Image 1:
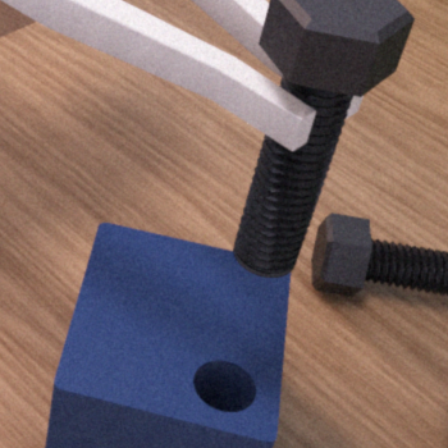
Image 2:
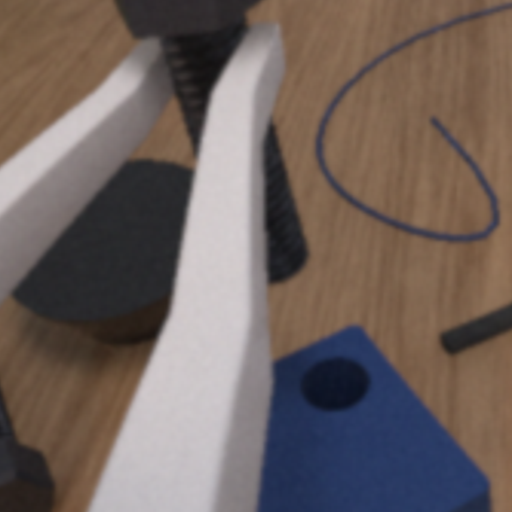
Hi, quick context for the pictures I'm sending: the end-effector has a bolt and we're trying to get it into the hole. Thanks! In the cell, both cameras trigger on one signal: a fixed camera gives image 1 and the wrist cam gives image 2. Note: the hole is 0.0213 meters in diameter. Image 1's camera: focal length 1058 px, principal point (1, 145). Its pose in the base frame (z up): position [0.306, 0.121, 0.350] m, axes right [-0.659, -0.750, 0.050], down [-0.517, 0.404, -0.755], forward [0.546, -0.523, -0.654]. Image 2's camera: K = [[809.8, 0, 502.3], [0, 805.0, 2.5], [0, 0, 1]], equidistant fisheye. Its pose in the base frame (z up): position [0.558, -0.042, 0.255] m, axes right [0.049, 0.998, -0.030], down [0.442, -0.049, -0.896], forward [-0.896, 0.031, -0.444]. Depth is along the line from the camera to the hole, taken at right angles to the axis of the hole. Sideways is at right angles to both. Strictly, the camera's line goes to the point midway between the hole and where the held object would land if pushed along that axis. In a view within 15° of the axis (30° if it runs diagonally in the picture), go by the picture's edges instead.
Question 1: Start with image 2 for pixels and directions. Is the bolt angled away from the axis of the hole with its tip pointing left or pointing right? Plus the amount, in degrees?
Right, 2°
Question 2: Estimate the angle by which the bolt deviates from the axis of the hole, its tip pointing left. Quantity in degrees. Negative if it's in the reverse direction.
-2
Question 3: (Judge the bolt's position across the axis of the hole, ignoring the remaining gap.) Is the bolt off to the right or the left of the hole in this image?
The left
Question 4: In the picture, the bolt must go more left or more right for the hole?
More right
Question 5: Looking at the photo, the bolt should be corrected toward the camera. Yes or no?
No
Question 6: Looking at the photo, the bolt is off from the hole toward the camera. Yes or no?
Yes
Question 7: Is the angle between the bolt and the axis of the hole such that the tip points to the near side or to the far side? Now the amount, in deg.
0°
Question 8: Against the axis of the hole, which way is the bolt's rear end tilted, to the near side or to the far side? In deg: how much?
0°
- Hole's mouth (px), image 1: (224, 385)
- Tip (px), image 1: (263, 256)
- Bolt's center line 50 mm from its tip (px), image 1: (303, 129)
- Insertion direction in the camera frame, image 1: [-0.05, 0.75, 0.65]
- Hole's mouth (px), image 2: (335, 383)
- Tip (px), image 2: (273, 259)
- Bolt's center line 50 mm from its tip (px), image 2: (221, 97)
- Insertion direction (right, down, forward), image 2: [0.03, 0.90, 0.44]
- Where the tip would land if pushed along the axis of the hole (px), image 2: (313, 392)
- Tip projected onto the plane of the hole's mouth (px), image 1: (228, 369)
